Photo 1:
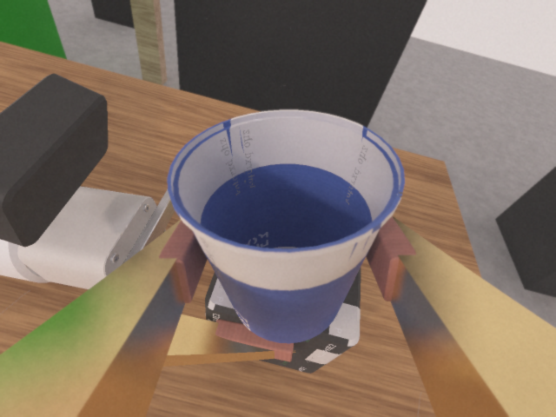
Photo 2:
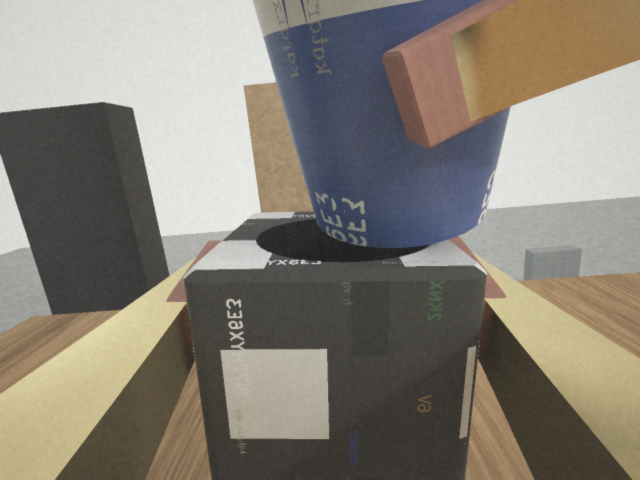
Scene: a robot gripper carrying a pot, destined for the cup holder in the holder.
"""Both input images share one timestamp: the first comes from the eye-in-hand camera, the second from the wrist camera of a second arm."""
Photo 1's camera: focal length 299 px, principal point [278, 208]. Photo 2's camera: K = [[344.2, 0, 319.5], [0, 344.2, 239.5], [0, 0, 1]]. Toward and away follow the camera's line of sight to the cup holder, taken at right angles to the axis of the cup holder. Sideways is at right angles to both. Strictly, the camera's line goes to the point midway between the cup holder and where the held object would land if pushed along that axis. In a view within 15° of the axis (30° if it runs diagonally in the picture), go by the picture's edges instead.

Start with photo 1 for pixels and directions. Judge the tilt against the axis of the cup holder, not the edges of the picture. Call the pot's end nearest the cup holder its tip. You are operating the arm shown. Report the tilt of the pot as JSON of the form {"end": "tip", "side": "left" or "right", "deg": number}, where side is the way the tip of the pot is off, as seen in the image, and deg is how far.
{"end": "tip", "side": "right", "deg": 14}
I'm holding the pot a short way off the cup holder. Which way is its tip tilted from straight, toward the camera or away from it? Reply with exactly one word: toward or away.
toward
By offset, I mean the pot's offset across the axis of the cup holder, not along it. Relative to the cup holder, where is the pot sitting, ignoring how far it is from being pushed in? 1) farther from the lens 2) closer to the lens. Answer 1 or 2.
2
